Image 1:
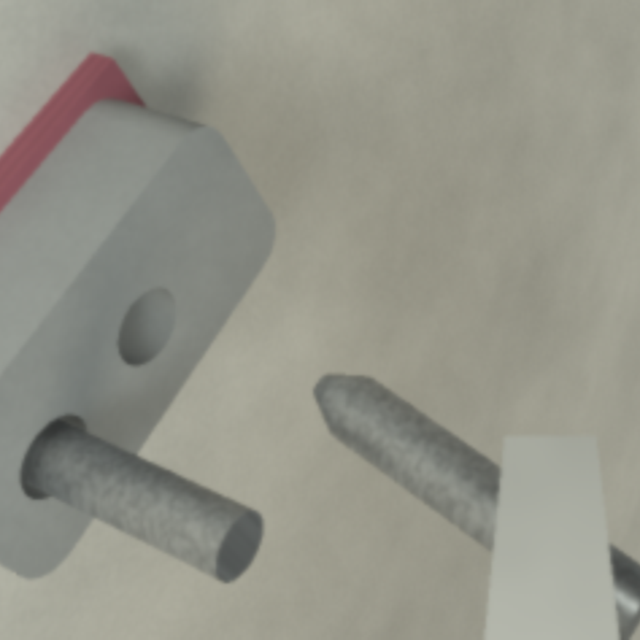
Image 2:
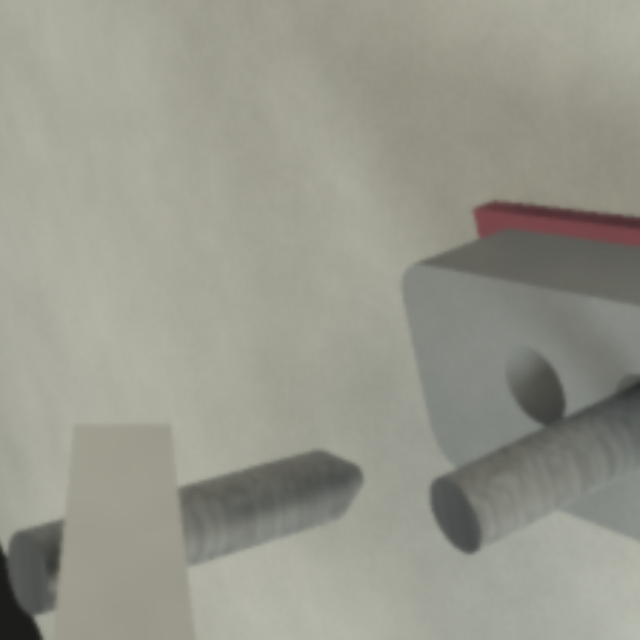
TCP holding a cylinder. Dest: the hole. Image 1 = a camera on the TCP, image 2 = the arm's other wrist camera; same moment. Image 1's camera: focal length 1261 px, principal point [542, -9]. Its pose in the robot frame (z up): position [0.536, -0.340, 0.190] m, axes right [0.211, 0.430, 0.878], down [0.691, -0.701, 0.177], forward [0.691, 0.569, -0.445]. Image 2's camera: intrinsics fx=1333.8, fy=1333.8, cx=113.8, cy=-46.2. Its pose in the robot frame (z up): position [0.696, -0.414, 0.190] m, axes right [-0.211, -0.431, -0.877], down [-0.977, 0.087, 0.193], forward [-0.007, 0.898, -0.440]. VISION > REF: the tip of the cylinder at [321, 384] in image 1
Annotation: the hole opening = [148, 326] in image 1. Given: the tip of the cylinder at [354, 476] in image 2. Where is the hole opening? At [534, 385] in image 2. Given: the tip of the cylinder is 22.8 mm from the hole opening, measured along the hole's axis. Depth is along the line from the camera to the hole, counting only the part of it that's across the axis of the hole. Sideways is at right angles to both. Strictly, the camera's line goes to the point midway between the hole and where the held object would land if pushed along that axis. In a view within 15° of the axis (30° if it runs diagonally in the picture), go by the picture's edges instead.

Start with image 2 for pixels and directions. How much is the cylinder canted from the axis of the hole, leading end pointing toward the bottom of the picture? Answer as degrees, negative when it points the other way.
+6

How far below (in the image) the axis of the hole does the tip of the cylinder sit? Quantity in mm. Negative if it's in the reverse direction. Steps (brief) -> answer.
Leading end at [354, 476], hole at [534, 385]
Gap along the axis ≈ 22.8 mm
Pushed straight in, it lands at [532, 395]
Its miss has a component of 8.0 px toward the bottom of the picture
Scale that way ≈ 10.68 px/mm
Offset = 8.0 / 10.68 = 0.7 mm
Answer: +0.7

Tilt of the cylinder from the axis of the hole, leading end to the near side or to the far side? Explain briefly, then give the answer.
If it were straight, the cylinder would be seen about 61° from end-on
It's seen about 48° from end-on
Its back end leans 61 - 48 = 13° to the near side, so its leading end points to the far side
Answer: Far side

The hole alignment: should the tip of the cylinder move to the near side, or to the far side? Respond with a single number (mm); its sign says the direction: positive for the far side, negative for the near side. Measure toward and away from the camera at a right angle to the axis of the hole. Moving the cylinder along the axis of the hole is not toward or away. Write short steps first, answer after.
Image 2: leading end at [354, 476], hole at [534, 385]
Image 1: leading end at [321, 384], hole at [148, 326]
Let g be the gap along the axis, d the offset away from image 2's camera, and s the offset downward in image 2
s ≈ 0.7 mm
In image 2 it looks 18.9 mm out along the axis: 0.8 g + 0.6 d = 18.9
In image 1 it looks -1.0 mm across the axis (down is positive): -0.99 d + 0.16 s = -1.0
Solving: g = 22.8 mm, d = 1.1 mm
Answer: -1.1

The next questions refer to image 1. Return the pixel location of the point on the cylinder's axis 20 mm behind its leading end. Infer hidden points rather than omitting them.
[488, 503]

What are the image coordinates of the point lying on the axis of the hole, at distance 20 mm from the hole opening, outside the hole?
[299, 387]

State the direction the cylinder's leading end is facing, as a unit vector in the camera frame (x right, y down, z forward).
[-0.82, -0.41, 0.39]

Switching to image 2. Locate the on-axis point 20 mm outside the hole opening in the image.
[379, 455]

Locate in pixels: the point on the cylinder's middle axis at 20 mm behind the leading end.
[187, 525]

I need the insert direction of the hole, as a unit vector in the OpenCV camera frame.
[0.88, -0.19, 0.44]

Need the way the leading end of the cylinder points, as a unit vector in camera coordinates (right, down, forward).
[0.82, 0.01, 0.57]

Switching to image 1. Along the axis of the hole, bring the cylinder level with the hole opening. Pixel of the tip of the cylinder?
[147, 315]

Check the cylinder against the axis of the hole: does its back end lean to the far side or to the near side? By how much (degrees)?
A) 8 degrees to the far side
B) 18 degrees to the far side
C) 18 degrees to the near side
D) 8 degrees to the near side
A
